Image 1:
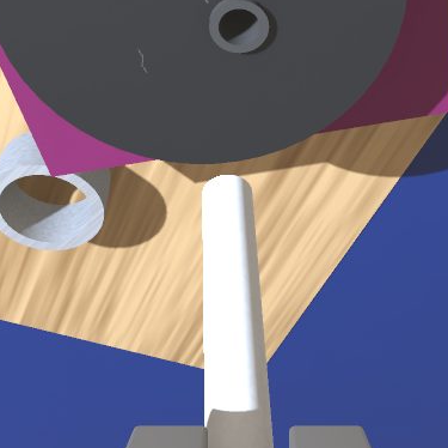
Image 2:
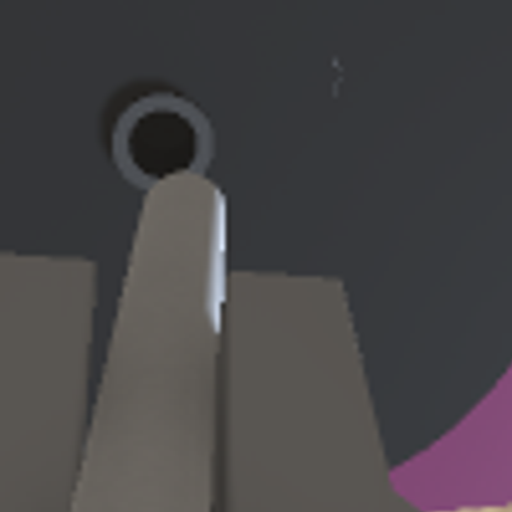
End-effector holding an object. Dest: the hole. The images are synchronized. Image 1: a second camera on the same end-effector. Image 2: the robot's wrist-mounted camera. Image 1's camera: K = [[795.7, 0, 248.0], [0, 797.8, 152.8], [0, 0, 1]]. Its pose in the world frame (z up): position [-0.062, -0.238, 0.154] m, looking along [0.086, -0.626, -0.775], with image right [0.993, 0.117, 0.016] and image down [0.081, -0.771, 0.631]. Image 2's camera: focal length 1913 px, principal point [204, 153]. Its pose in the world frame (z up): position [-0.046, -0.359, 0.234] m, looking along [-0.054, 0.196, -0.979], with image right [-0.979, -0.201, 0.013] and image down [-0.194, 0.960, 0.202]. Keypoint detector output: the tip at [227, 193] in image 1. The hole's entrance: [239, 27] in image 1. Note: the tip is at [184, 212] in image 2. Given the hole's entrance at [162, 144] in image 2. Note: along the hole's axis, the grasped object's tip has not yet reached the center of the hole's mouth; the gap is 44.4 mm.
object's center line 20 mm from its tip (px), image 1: [232, 295]
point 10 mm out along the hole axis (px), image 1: [239, 55]
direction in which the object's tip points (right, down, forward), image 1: [-0.05, -0.63, 0.78]
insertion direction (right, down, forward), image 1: [-0.02, -0.63, 0.78]
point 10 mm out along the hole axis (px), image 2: [162, 162]
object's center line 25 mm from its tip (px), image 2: [173, 286]
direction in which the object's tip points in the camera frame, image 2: [0.02, -0.20, 0.98]
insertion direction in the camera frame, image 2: [-0.01, -0.20, 0.98]
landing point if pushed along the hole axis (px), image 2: [183, 121]
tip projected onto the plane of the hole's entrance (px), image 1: [228, 40]
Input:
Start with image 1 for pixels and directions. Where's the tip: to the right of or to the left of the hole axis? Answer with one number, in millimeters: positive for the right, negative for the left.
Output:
-2
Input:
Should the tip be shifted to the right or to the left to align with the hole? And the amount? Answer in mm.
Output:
2 mm right
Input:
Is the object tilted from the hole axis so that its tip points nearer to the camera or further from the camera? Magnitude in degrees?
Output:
0°
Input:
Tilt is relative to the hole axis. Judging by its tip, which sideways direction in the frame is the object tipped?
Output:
Left
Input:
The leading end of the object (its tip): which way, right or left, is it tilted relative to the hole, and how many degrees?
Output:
Left, 2°
